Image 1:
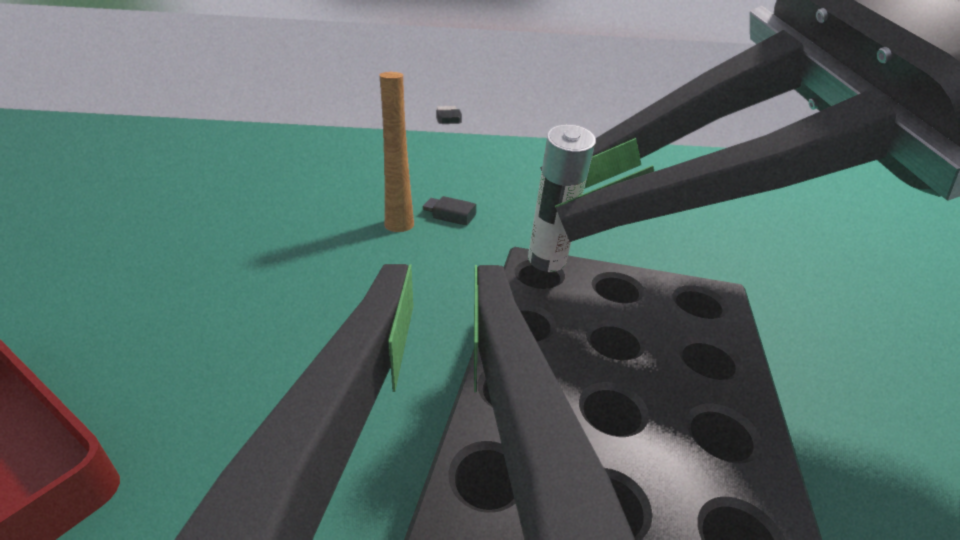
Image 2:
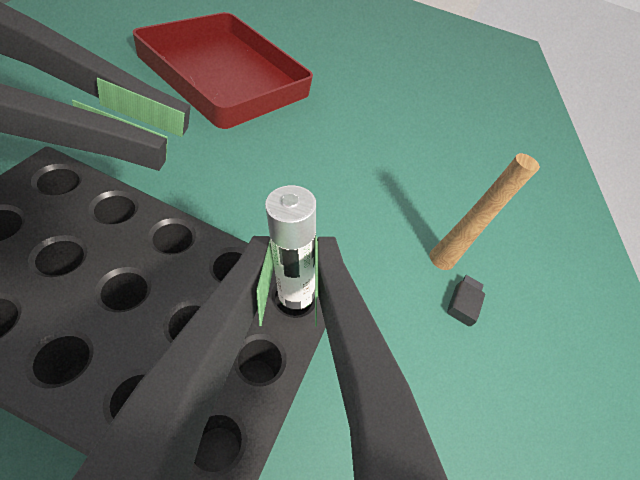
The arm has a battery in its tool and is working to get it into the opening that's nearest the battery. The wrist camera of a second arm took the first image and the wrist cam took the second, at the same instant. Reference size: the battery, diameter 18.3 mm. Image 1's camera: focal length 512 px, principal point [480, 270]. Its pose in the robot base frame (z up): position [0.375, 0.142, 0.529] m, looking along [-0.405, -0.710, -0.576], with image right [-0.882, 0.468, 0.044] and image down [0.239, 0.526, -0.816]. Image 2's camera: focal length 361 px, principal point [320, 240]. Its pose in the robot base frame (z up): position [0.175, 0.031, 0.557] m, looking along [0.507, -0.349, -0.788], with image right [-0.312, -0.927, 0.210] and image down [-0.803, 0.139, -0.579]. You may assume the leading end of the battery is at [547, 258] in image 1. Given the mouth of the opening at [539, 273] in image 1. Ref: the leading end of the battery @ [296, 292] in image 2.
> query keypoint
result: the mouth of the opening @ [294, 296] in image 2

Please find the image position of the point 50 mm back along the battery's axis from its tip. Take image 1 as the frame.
[564, 169]
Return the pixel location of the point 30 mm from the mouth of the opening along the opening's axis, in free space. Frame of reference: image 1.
[547, 218]
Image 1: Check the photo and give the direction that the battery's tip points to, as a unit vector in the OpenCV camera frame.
[-0.05, 0.69, 0.72]
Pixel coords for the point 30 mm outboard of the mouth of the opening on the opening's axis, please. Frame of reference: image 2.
[304, 266]
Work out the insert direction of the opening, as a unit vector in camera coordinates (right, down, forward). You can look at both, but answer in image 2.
[-0.21, 0.58, 0.79]
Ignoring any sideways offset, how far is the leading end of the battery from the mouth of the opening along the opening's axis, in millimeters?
8.7 mm
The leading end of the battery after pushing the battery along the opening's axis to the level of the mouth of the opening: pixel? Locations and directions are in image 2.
[293, 300]
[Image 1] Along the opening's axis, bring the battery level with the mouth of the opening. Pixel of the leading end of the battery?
[545, 273]
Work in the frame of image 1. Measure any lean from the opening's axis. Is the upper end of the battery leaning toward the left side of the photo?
No
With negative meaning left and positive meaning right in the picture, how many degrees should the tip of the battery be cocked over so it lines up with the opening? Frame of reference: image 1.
2°
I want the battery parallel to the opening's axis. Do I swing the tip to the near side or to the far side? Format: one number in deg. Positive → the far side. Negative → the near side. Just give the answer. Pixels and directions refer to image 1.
-11
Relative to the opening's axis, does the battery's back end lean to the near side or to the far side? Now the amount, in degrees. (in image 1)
Near side, 11 degrees
